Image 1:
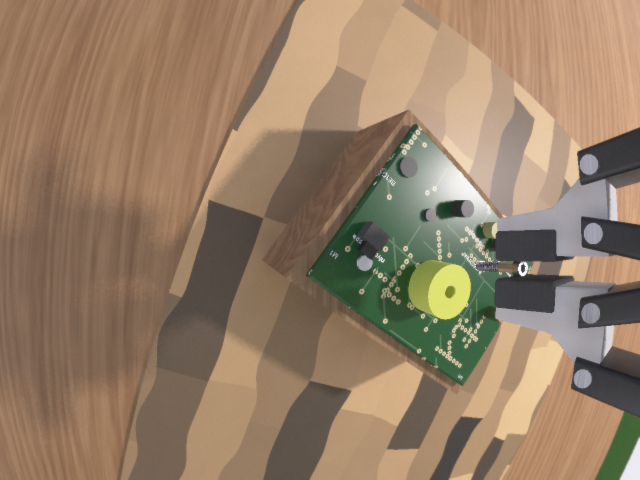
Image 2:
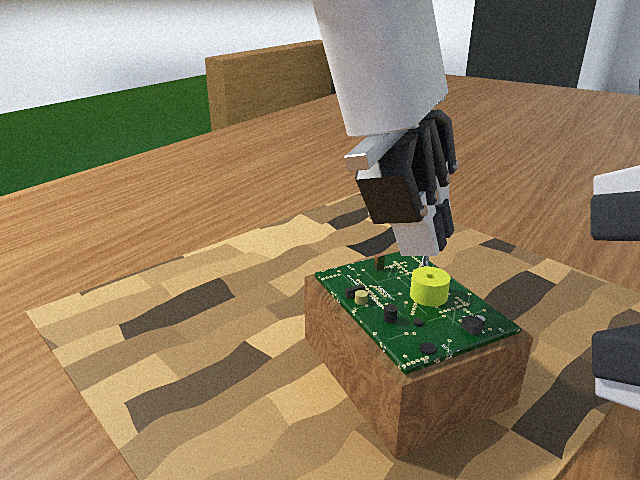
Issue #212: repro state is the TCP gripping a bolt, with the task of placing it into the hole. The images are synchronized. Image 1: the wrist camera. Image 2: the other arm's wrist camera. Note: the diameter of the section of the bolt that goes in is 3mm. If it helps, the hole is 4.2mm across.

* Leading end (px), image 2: [425, 264]
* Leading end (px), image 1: [479, 265]
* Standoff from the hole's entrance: 12 mm
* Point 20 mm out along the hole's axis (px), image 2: [435, 240]
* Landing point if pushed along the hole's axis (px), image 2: [423, 285]
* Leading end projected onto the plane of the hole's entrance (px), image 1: [454, 260]
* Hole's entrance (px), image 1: [450, 292]
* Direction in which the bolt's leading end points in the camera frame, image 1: [-0.34, 0.02, 0.94]
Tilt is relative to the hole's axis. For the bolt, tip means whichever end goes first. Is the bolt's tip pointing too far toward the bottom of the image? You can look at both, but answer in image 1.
Yes
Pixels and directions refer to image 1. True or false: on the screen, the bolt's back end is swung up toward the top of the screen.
True
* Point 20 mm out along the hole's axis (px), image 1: [492, 305]
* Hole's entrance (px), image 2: [431, 276]
